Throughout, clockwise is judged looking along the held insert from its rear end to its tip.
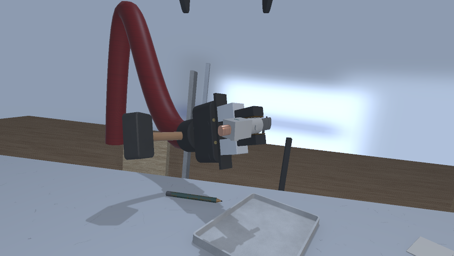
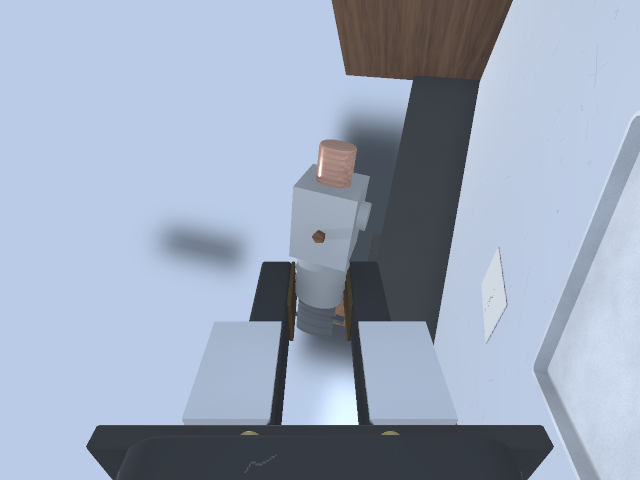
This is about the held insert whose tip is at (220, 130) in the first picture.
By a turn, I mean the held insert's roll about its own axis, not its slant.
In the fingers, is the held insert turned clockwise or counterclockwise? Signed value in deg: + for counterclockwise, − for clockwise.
17
